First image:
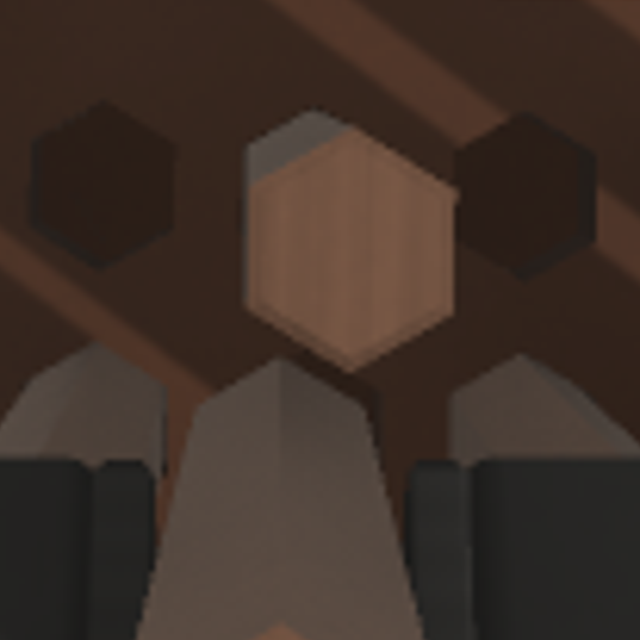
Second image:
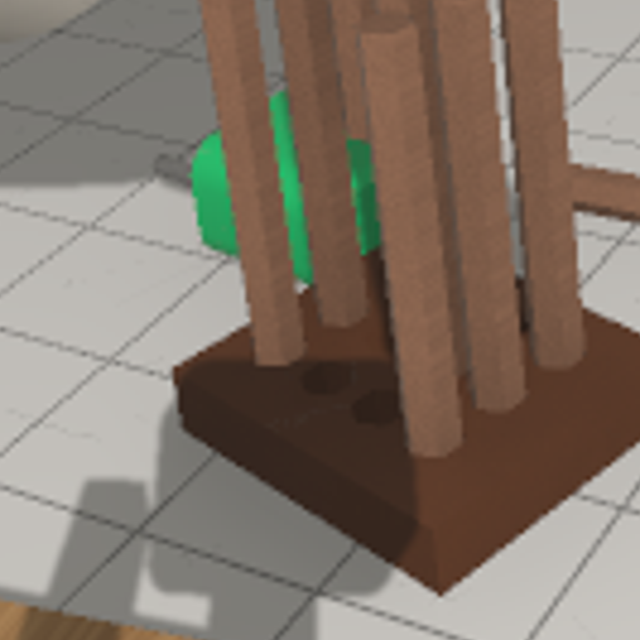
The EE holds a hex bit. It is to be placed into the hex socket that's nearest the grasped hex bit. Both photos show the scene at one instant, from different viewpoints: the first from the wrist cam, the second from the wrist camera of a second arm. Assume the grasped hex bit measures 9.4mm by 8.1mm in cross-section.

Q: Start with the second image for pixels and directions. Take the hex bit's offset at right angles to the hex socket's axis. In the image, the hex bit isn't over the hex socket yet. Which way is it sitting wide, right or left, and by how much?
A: Right, 1 mm
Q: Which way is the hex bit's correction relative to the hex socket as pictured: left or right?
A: Left
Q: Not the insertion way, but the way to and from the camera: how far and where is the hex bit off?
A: 3 mm too far from the camera
